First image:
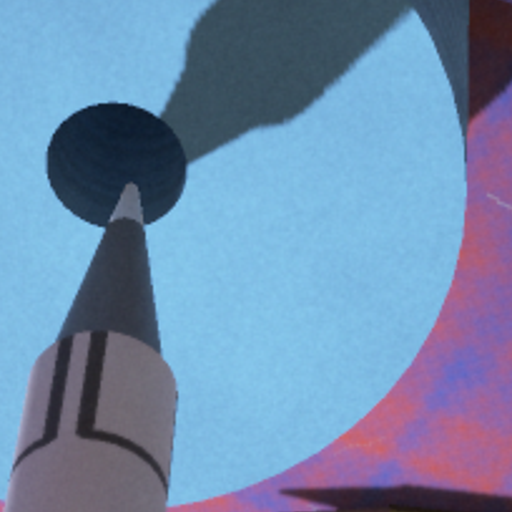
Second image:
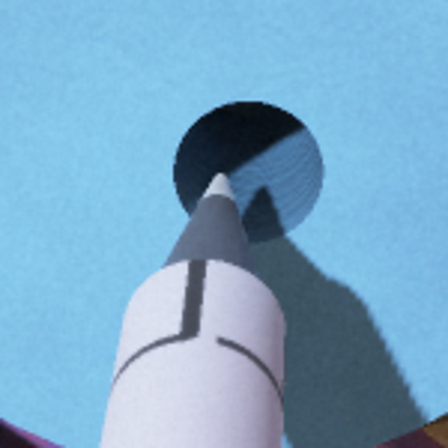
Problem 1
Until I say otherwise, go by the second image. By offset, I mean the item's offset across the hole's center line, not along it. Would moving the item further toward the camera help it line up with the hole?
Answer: Yes
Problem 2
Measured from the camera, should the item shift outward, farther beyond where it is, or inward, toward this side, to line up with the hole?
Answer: Inward
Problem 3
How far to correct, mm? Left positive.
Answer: -2.7 mm
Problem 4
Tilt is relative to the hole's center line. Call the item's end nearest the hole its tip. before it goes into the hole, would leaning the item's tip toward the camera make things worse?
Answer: yes
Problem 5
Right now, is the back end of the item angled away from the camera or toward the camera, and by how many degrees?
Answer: Away from the camera, 3 degrees
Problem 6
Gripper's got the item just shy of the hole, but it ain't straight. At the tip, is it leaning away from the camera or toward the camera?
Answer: Toward
